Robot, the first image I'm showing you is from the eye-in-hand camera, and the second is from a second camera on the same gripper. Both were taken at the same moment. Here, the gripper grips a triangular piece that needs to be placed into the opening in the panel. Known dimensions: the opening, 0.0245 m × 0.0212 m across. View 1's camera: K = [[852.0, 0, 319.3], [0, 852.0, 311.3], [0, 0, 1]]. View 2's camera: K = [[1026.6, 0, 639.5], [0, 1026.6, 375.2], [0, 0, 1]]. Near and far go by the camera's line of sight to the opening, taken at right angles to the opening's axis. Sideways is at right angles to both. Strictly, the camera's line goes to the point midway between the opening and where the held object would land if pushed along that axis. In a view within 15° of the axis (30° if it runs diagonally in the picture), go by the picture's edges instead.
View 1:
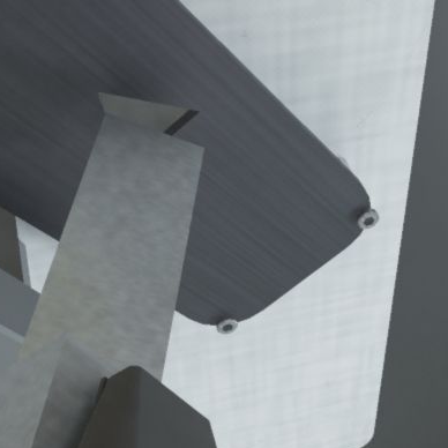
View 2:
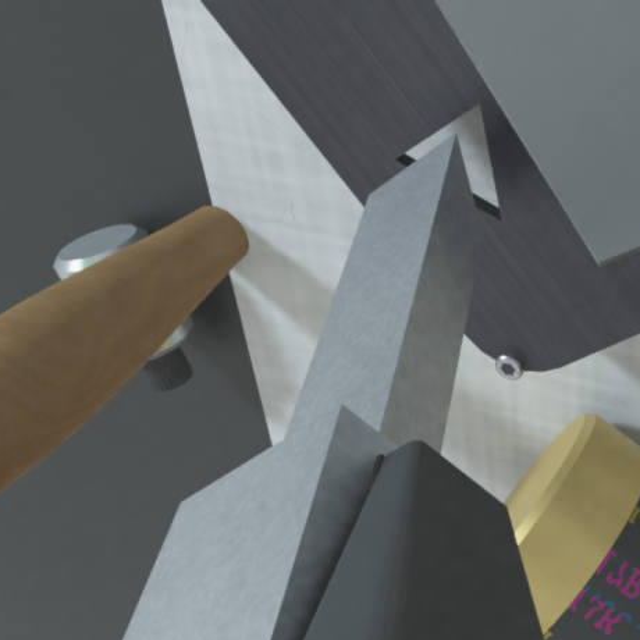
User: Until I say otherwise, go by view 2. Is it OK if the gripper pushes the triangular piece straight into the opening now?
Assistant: Not yet. Tilt the triangular piece's rear end 17° up in the image and 9° away from the camera, pivoting on its tip. Then slide it straight in.
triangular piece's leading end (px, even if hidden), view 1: (148, 151)
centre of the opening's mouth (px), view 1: (141, 127)
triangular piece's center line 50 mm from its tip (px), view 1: (108, 299)
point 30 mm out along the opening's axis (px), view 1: (166, 209)
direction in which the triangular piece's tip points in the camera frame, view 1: [0.00, -0.68, 0.73]
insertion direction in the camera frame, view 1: [-0.30, -0.72, 0.62]
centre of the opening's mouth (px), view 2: (458, 163)
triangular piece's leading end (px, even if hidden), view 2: (436, 186)
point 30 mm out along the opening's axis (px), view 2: (382, 234)
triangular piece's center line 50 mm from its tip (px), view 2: (389, 364)
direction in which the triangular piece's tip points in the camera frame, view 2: [0.00, -0.68, 0.73]
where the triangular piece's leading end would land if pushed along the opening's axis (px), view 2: (459, 164)
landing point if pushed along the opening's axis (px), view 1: (140, 126)
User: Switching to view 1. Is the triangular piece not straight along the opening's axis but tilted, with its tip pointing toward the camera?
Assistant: no
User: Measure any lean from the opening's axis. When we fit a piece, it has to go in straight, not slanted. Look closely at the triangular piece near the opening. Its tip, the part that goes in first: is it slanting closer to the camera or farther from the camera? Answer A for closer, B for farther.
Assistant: B
